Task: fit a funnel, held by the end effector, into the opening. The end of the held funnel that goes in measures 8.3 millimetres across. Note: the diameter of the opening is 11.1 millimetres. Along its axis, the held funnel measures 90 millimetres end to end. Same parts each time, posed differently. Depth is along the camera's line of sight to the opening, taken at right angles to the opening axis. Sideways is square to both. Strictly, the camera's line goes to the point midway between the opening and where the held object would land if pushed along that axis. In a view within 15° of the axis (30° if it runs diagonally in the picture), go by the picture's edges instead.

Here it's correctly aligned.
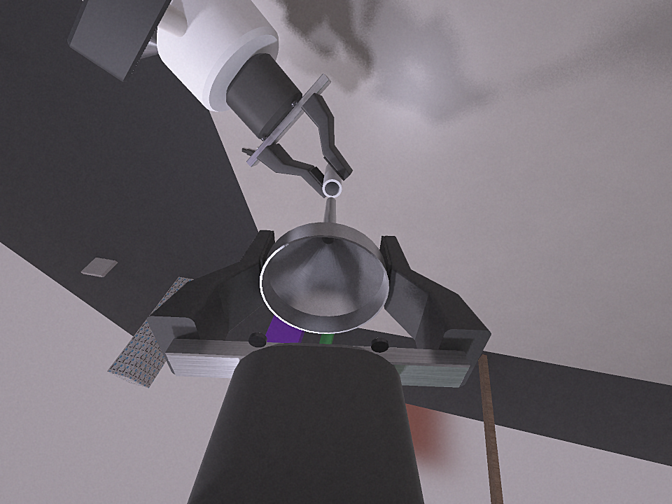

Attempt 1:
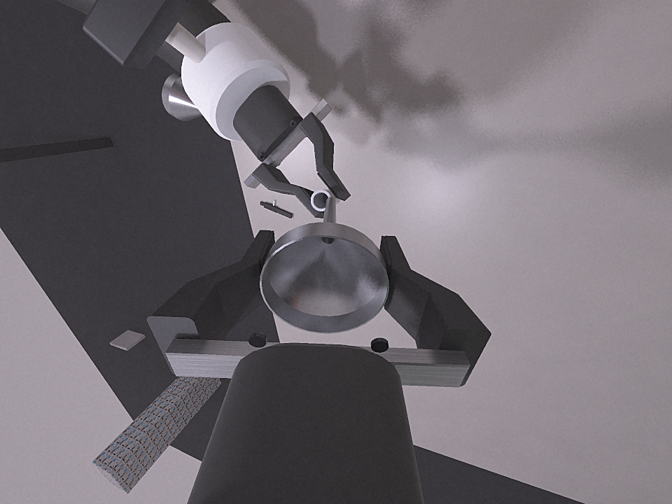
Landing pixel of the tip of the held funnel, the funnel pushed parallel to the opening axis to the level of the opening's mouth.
[331, 201]
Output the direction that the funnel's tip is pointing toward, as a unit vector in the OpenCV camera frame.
[0.02, -0.55, 0.83]

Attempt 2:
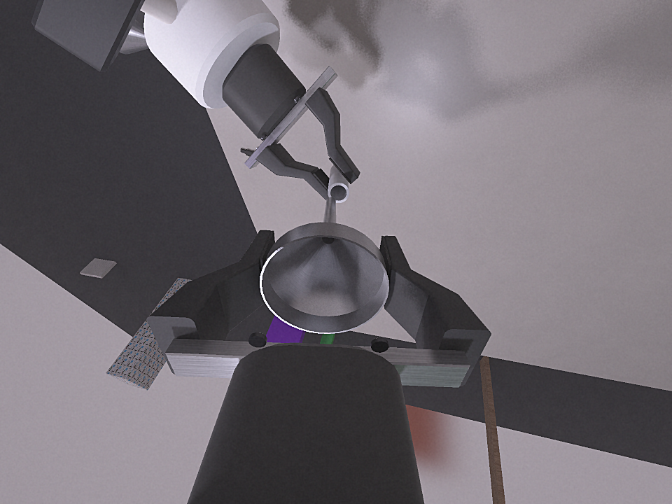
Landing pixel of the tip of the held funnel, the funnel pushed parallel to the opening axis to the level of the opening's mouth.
[331, 198]
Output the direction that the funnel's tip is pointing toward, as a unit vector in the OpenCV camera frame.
[0.02, -0.55, 0.83]

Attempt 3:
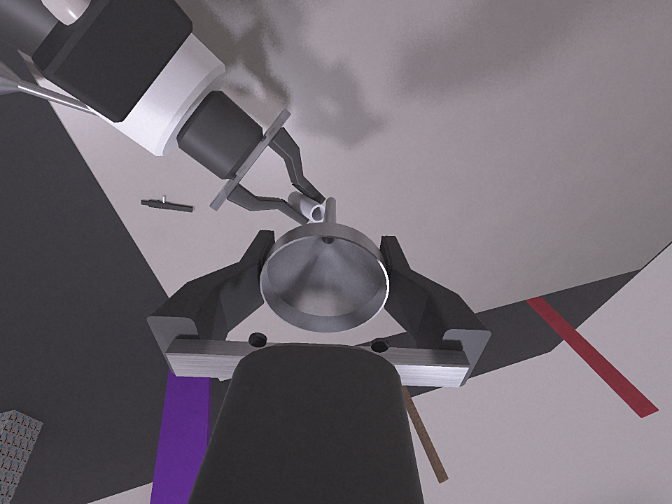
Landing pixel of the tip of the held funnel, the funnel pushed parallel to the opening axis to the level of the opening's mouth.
[316, 194]
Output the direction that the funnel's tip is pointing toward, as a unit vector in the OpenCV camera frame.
[0.02, -0.55, 0.83]
